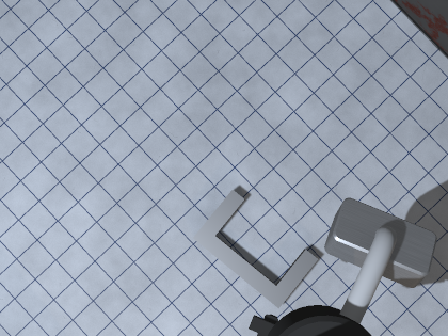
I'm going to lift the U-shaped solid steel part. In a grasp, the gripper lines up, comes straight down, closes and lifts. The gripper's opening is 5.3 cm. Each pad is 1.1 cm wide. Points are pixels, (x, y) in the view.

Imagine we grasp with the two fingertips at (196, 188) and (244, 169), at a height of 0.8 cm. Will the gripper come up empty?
Yes
